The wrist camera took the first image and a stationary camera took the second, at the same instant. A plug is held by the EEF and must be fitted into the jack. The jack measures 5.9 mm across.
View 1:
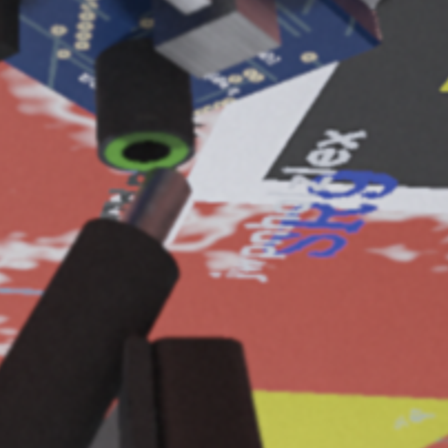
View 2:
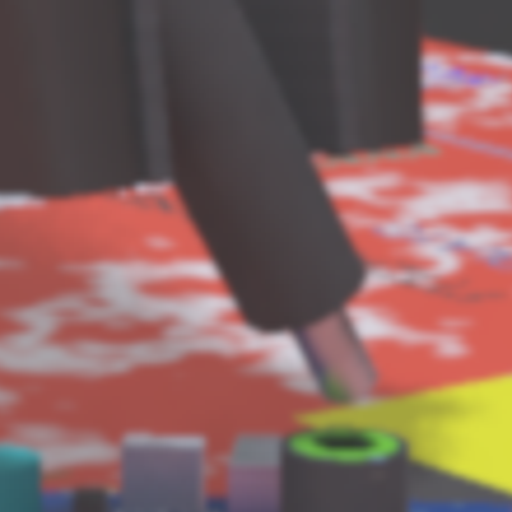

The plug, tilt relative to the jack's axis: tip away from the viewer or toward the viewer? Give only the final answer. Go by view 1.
away

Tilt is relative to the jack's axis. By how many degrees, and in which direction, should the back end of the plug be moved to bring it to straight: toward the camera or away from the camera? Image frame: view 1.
10°, away from the camera

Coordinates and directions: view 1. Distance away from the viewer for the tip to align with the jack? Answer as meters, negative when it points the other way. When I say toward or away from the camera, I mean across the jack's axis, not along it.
0.001

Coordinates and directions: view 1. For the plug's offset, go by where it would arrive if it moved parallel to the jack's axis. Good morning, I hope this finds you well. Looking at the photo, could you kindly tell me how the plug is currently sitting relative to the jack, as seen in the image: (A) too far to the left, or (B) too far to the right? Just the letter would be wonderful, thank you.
B

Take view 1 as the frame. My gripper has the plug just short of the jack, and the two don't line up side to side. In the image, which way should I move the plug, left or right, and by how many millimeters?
Left, 3 mm

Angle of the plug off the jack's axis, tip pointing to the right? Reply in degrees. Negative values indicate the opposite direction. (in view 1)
28

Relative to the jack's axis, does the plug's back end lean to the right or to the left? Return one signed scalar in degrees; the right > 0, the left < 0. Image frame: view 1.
-28
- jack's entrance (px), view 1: (146, 151)
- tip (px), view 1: (172, 177)
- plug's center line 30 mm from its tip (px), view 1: (46, 400)
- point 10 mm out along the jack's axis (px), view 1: (150, 231)
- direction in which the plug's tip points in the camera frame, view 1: [0.51, -0.71, 0.48]
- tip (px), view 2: (353, 391)
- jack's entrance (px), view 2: (345, 443)
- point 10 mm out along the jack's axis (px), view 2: (346, 336)
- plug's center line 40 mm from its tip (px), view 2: (163, 15)
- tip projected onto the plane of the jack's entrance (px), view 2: (353, 434)
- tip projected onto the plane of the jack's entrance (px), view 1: (170, 145)

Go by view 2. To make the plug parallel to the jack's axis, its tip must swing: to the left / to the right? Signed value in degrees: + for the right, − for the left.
-23
